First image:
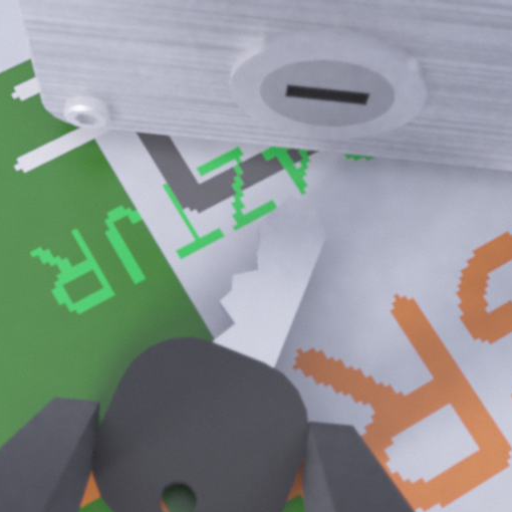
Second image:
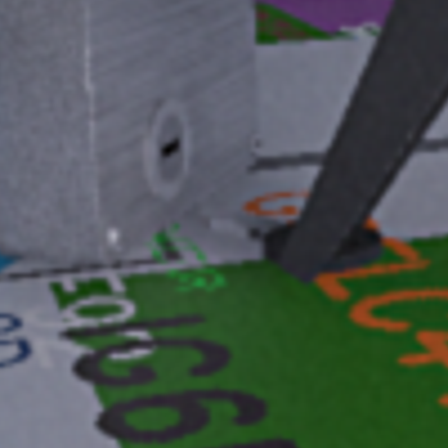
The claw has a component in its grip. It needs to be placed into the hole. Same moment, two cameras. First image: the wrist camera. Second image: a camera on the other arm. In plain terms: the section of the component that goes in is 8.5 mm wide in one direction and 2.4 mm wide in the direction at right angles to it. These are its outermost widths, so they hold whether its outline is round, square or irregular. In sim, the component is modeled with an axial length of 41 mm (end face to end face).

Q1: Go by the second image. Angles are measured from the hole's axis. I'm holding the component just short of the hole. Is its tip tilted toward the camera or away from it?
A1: Away from the camera.
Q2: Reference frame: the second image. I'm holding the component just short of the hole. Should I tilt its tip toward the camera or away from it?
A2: Toward the camera.
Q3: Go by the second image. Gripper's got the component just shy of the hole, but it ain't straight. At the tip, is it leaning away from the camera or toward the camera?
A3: Away
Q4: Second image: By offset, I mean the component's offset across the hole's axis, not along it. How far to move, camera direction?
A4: 3.0 mm toward the camera.
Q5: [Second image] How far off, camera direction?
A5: 3.0 mm too far from the camera.
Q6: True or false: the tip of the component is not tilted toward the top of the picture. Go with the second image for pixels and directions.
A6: False
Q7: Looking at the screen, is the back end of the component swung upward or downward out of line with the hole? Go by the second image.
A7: downward
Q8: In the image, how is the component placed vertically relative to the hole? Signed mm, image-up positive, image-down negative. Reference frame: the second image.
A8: -13.6 mm
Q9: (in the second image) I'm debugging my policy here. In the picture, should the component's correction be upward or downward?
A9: Upward
